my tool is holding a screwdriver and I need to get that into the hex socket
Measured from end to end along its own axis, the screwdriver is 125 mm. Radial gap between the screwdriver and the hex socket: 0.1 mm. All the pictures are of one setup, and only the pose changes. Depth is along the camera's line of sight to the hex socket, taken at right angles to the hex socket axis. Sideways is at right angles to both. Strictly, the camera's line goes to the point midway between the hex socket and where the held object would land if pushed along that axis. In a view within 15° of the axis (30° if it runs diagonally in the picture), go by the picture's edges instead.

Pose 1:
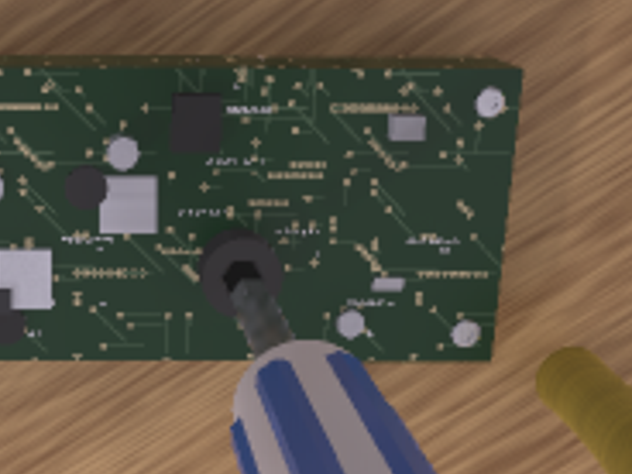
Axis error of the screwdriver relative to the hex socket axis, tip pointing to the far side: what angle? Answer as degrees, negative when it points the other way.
0
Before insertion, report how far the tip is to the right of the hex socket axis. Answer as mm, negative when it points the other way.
0.0
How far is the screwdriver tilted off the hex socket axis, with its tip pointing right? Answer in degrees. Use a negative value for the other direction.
0
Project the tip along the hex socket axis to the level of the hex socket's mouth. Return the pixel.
(242, 279)

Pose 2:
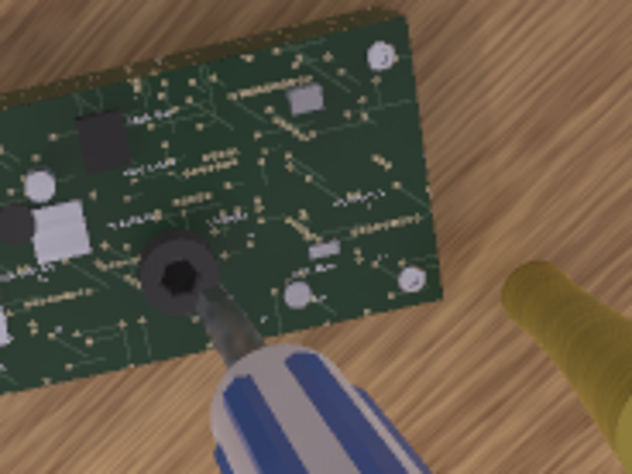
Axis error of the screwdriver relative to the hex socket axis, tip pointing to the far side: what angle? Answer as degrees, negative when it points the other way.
1
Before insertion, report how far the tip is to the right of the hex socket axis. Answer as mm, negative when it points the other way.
4.2
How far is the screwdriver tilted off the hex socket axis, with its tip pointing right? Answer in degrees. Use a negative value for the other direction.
-3
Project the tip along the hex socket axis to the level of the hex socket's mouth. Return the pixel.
(203, 272)

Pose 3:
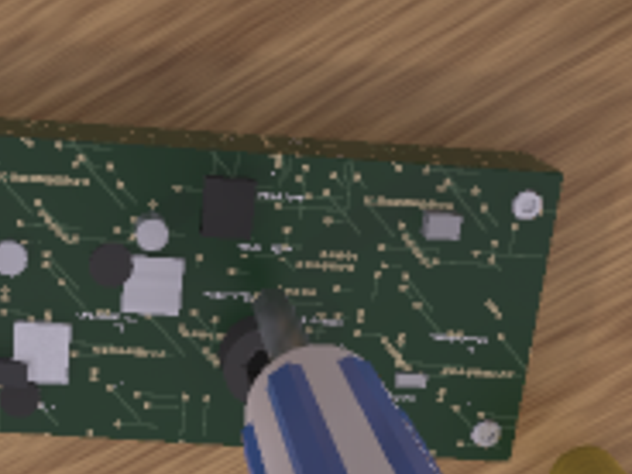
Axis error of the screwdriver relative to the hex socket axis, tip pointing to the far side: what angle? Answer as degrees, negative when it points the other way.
2
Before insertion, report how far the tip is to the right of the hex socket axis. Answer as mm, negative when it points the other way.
5.2
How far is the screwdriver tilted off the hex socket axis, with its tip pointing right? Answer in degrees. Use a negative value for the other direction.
1
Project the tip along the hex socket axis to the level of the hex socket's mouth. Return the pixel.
(270, 304)

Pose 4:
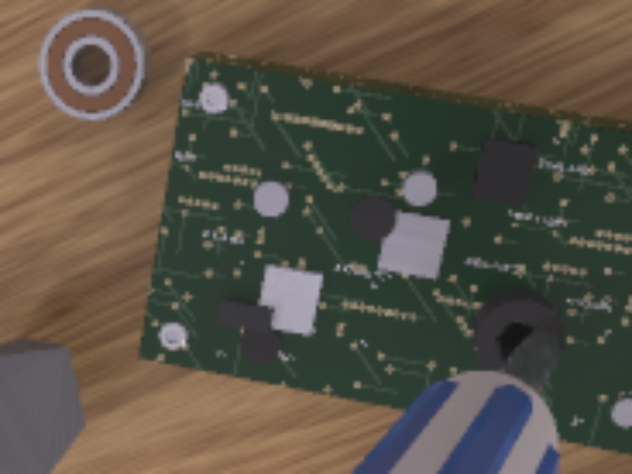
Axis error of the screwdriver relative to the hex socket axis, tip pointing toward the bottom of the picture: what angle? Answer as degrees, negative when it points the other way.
2
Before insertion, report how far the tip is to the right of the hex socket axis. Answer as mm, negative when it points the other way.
3.3
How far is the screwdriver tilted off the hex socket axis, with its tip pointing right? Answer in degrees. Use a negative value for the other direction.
12
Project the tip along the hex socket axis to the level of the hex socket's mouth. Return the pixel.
(540, 347)

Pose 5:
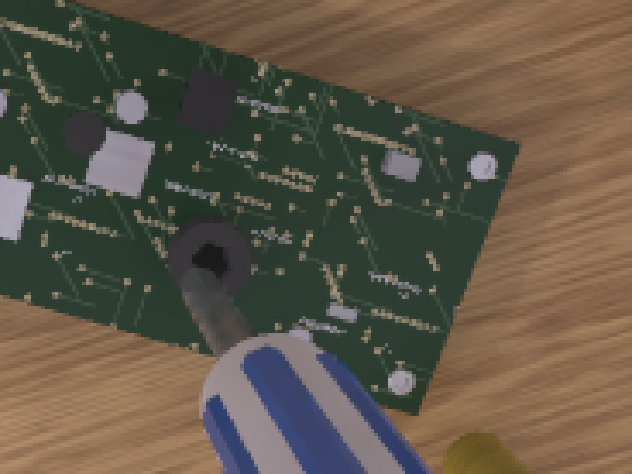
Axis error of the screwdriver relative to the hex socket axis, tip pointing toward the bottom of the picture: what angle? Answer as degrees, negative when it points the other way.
-4
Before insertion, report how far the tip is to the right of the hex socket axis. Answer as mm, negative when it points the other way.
-3.7
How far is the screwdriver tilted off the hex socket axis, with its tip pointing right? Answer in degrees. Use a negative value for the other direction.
-3
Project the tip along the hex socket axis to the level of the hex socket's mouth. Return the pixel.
(189, 269)

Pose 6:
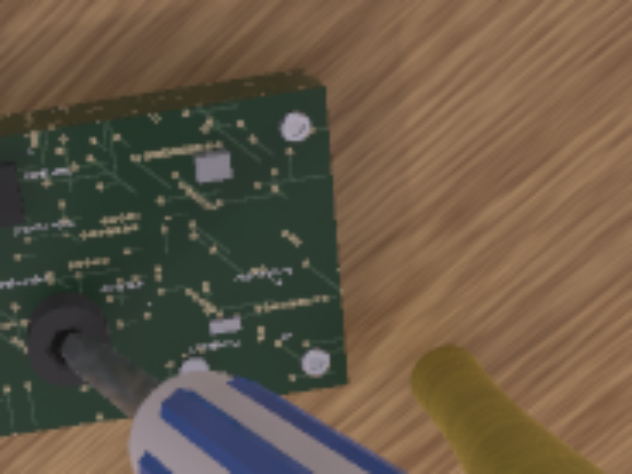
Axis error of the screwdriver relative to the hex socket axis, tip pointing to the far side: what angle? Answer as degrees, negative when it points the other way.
5
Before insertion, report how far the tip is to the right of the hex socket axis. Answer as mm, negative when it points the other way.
1.6
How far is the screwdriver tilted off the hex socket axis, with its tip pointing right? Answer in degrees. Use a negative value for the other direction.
-13
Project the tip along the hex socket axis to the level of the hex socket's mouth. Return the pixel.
(78, 343)

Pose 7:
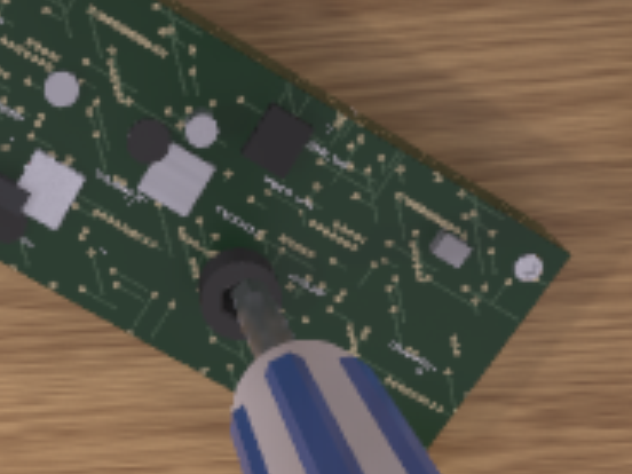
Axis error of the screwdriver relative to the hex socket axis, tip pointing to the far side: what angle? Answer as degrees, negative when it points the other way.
2
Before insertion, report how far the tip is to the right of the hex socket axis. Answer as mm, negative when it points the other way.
1.7
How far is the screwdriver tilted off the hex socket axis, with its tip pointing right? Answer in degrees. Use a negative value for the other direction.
-3
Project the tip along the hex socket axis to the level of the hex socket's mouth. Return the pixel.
(245, 278)

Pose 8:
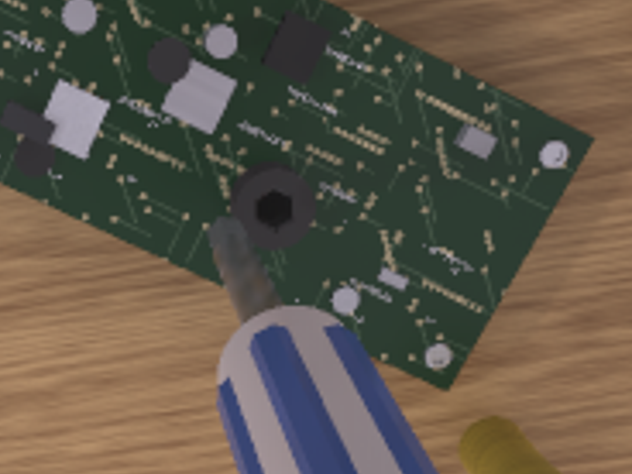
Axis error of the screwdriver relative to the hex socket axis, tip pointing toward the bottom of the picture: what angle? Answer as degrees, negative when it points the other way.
-6
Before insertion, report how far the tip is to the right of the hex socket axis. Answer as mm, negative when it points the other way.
-10.3
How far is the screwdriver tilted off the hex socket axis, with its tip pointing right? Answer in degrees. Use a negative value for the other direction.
-2
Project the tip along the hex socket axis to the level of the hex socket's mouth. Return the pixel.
(215, 214)
